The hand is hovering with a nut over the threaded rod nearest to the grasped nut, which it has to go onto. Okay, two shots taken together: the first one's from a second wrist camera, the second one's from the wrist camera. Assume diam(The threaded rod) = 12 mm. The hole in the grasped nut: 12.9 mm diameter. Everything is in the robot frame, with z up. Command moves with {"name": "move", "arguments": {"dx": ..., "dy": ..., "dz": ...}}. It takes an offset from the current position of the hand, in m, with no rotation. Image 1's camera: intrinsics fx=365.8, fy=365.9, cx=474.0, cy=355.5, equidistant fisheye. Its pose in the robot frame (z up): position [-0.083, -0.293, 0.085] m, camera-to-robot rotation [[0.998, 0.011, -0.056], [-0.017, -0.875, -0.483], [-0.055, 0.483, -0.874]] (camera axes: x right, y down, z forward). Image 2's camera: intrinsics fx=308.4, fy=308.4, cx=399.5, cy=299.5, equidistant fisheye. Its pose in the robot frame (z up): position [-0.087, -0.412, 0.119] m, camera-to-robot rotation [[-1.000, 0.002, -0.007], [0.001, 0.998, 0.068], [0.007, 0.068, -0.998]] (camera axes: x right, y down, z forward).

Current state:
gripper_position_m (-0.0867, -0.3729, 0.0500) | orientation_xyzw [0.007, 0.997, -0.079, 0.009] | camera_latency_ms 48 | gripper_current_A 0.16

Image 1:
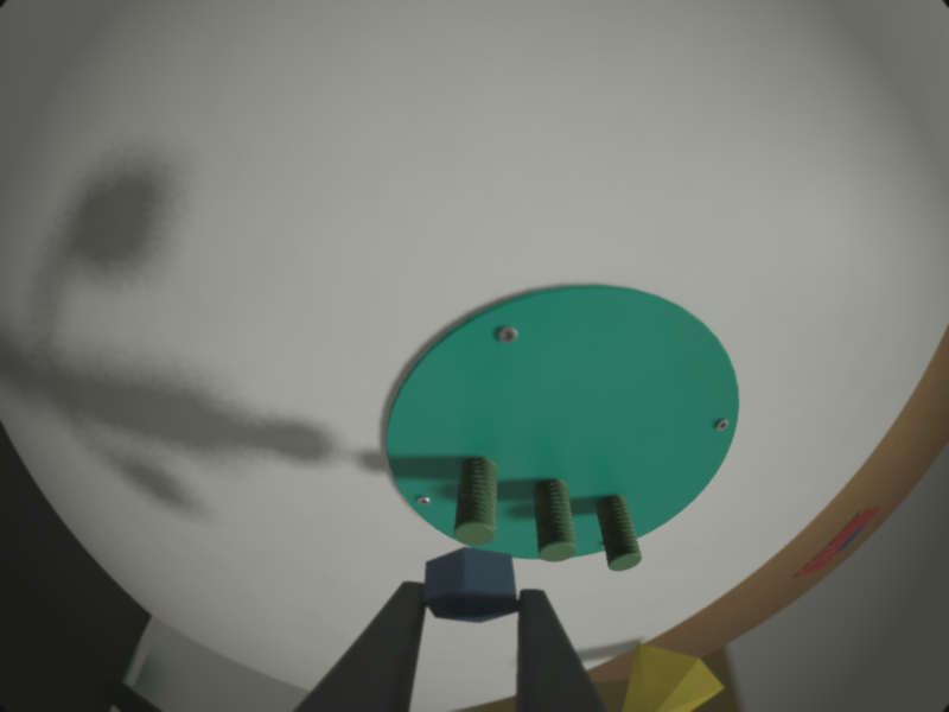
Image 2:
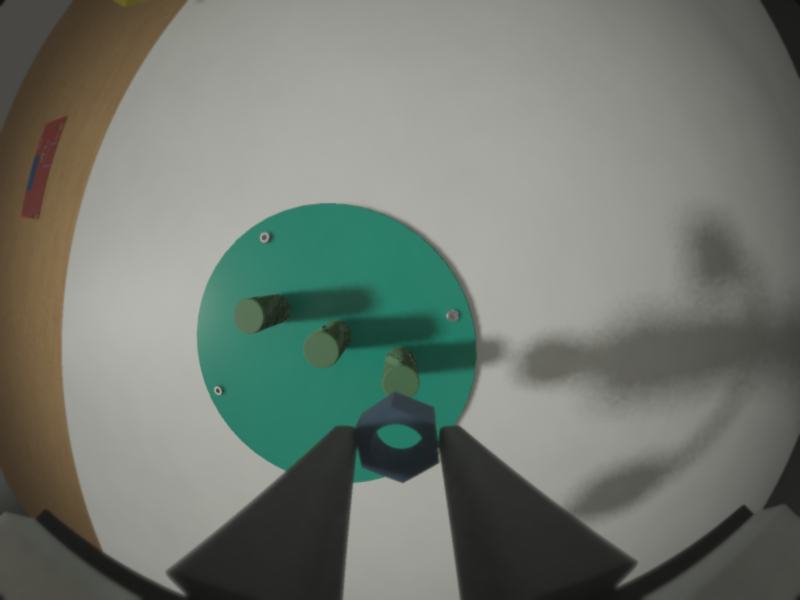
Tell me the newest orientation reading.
[0.007, 0.997, -0.079, 0.009]
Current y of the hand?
-0.3729 m
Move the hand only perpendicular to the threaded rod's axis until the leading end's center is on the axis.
{"name": "move", "arguments": {"dx": -0.0003, "dy": -0.0078, "dz": 0.0000}}
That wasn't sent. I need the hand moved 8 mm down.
{"name": "move", "arguments": {"dx": 0.0000, "dy": 0.0000, "dz": -0.0080}}
